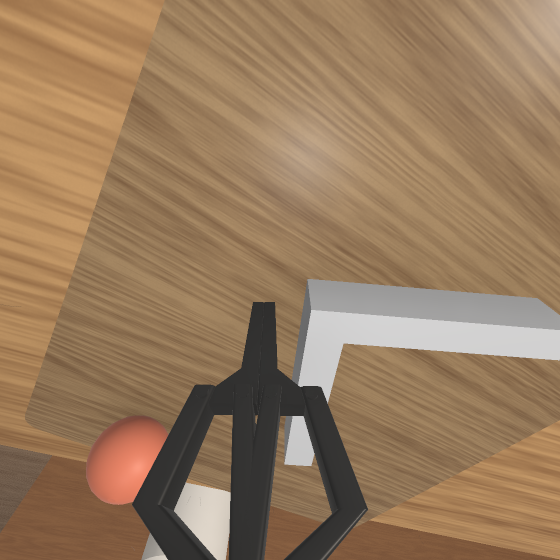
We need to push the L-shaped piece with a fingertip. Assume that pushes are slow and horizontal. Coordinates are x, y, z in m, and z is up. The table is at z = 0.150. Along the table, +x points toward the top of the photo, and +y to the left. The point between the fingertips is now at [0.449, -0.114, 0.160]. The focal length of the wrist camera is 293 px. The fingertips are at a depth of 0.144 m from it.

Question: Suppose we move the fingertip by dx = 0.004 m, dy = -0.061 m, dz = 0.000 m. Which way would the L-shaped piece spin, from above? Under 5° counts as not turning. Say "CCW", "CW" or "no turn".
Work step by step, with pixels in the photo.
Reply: The push goes from [264, 309] to [390, 304].
In the photo, it goes mostly right.
The center of mass is at [366, 357]. Projected to the push's height, it's at [364, 353].
The push's line passes above the center of mass.
Pushing right, above the center of mass, turns it clockwise.
Answer: CW
